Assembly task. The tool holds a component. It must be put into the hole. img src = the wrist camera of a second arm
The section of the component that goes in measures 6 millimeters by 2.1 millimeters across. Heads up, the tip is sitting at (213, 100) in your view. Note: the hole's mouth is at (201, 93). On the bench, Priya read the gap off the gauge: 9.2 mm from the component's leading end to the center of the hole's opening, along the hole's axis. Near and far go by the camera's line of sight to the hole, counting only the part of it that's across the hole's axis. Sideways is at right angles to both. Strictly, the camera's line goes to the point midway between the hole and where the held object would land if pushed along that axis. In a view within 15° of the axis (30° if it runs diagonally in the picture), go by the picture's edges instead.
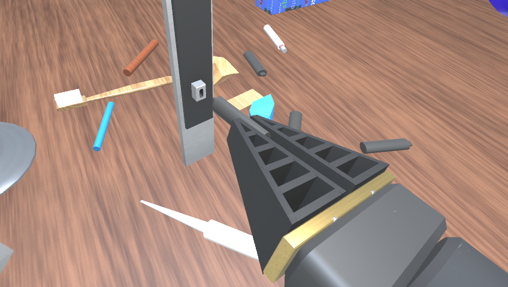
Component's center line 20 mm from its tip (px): (232, 116)
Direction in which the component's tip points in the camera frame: [-0.65, -0.53, 0.54]
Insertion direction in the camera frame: [-0.63, -0.59, 0.50]
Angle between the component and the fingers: 4°
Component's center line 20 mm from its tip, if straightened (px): (232, 118)
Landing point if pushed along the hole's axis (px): (205, 93)
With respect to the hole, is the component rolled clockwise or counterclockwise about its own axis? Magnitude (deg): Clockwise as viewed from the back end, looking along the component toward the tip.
Can't tell exactly from this view: somewhere between 33° clockwise and 3° counterclockwise. I'd look again from closer, or from another side.
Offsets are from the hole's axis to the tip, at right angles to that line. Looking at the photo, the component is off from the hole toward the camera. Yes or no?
No
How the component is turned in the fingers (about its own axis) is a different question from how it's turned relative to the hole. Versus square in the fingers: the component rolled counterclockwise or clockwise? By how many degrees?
Unclear from this view: somewhere between 15° clockwise and 22° counterclockwise. A closer look or another angle would help.
